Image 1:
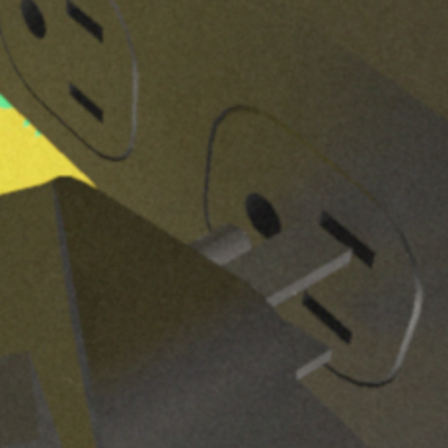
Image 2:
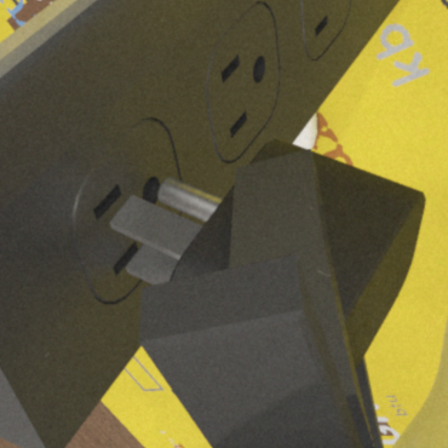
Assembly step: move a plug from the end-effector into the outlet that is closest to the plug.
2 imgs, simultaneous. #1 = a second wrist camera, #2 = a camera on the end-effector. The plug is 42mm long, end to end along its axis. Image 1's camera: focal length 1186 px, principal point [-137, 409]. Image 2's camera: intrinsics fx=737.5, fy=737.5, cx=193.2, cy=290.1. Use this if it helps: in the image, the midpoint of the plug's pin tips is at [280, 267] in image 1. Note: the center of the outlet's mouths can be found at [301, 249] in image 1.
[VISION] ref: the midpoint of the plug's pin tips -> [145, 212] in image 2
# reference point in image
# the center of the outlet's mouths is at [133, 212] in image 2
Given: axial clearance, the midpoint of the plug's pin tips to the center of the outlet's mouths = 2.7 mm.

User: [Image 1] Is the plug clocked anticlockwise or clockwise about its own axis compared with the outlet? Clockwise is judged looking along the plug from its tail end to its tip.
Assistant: anticlockwise

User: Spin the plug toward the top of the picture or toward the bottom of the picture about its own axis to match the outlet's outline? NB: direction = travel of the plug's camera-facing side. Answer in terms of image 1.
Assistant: down

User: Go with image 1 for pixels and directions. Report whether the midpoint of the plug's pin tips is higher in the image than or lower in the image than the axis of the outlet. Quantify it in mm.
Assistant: lower, 0.4 mm
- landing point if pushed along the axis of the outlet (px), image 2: [132, 209]
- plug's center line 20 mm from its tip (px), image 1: [133, 350]
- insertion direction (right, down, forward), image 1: [0.85, -0.50, 0.16]
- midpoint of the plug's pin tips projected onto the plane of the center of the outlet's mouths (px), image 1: [300, 254]

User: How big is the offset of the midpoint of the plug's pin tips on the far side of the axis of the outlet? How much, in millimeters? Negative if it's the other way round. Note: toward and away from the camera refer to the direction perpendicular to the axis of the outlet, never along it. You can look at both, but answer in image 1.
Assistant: 0.6
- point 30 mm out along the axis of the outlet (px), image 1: [63, 392]
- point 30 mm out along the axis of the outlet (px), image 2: [292, 252]

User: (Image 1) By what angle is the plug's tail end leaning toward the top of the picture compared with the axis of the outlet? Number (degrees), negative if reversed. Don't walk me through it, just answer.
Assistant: 1

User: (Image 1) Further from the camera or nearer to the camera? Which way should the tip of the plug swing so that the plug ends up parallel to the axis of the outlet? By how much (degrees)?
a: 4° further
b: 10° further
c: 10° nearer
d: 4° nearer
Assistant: c

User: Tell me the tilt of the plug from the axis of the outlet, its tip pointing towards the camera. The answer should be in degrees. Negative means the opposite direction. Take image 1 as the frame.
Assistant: -10
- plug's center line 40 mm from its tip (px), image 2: [361, 309]
